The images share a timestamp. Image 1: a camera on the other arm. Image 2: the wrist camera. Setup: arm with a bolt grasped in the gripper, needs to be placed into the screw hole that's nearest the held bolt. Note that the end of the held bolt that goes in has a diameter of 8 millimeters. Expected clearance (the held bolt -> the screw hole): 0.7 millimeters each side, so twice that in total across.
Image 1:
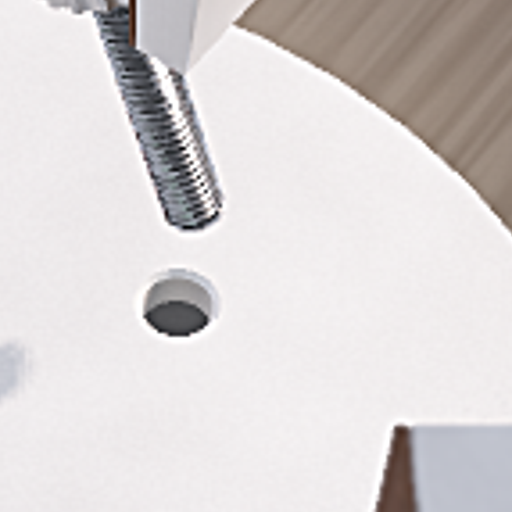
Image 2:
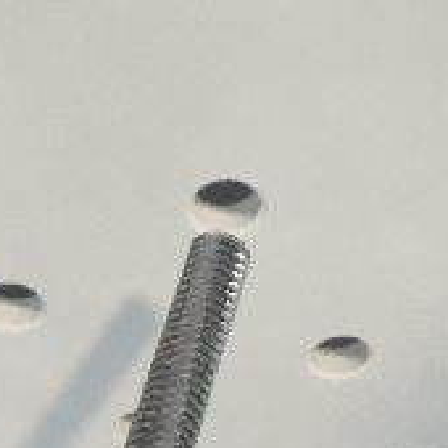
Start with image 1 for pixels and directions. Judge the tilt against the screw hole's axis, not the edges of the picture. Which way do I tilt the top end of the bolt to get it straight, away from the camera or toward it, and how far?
Toward the camera, 4 degrees
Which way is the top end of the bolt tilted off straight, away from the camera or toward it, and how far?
Away from the camera, 4 degrees
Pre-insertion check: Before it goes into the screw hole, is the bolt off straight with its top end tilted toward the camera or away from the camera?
Its top end is tilted 4° away from the camera.
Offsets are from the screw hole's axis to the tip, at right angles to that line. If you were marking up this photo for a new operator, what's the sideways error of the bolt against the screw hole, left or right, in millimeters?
Right, 1.8 mm
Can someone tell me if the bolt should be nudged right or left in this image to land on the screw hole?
It should be nudged left.
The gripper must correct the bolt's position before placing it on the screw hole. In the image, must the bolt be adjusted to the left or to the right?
To the left
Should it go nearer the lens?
Yes
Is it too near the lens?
No
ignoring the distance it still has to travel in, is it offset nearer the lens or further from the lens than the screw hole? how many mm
further from the lens, 5.1 mm
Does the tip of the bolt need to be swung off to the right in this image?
No.
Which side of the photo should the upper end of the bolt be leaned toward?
The right.
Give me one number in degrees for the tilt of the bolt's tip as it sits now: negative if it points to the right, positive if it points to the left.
-15°
